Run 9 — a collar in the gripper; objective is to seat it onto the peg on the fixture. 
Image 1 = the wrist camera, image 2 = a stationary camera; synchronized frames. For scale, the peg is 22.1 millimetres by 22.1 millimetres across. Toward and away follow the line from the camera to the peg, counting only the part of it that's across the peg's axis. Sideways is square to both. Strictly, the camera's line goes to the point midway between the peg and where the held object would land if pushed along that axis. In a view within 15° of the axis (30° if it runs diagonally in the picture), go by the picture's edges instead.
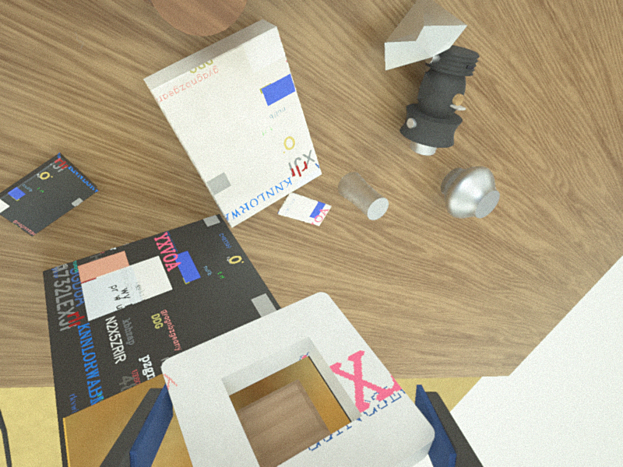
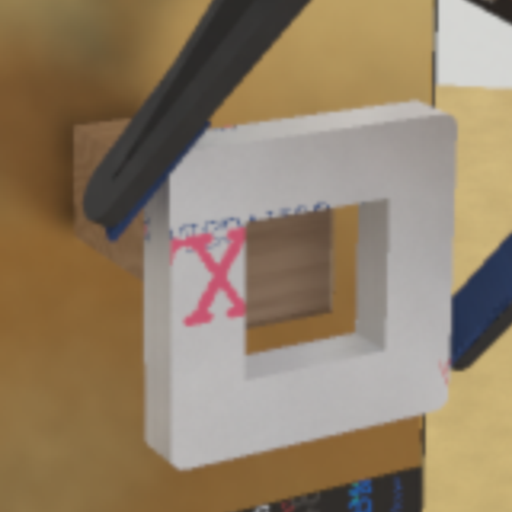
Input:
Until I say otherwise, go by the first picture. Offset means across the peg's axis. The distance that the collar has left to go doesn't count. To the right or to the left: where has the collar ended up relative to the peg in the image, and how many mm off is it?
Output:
To the right, 2.5 mm
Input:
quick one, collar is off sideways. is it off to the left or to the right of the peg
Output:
to the right
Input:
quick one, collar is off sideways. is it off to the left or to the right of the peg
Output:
to the right
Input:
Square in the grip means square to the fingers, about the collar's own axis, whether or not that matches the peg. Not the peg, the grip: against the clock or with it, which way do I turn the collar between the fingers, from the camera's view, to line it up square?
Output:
with
